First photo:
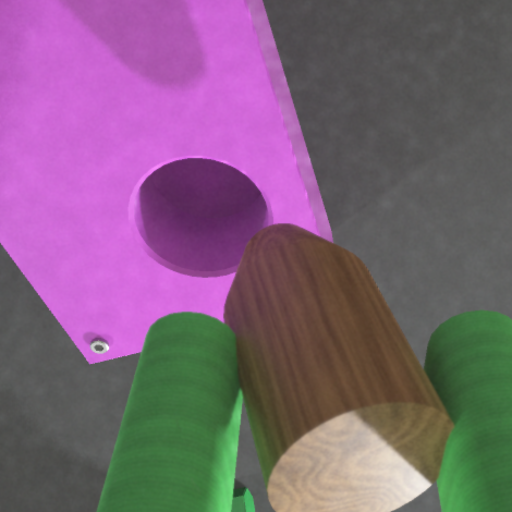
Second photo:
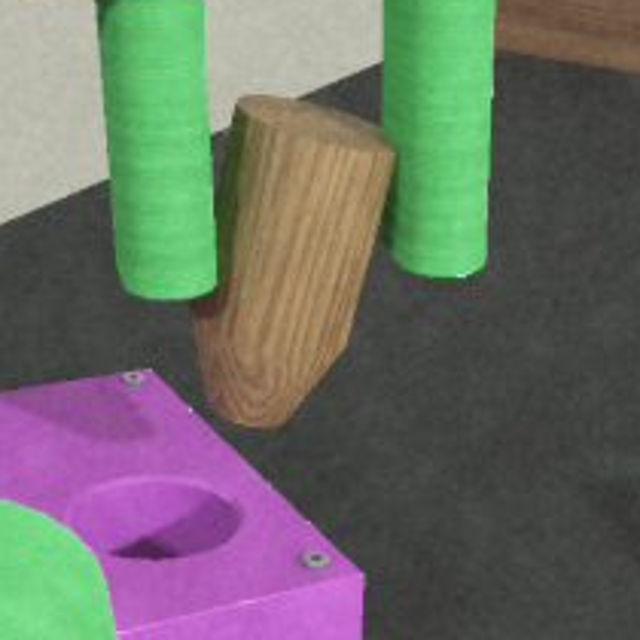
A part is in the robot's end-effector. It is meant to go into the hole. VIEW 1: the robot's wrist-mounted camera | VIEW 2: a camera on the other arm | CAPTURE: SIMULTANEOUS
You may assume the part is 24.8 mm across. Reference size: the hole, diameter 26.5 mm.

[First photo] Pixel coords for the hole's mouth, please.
(201, 221)

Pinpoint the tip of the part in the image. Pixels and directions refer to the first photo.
(279, 253)

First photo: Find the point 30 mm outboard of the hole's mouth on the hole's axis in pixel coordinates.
(188, 322)

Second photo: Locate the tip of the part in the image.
(247, 409)

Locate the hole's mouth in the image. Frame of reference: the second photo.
(155, 515)

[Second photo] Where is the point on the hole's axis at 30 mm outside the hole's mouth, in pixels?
(152, 340)

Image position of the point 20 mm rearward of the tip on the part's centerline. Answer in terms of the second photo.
(276, 293)

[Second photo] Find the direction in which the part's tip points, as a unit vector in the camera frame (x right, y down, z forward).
[-0.28, 0.87, 0.41]

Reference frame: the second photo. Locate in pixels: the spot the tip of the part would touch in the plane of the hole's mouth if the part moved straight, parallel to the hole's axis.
(245, 499)

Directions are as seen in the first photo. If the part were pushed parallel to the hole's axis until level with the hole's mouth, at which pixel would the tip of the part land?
(277, 205)

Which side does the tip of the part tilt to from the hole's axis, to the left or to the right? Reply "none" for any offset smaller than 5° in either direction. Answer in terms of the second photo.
left

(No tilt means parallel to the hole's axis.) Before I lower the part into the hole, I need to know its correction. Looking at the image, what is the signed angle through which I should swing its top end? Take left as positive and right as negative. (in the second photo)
12°

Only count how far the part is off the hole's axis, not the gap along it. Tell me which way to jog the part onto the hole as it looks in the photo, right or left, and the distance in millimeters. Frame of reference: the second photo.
Left, 14 millimeters

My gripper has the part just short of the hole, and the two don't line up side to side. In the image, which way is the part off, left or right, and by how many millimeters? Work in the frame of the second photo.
Right, 14 mm

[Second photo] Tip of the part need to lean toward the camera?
No

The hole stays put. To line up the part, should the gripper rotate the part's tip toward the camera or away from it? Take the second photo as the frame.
Rotate the tip 2° away from the camera.

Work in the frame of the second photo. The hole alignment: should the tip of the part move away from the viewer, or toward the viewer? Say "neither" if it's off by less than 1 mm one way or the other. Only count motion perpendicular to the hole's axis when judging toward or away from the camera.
toward
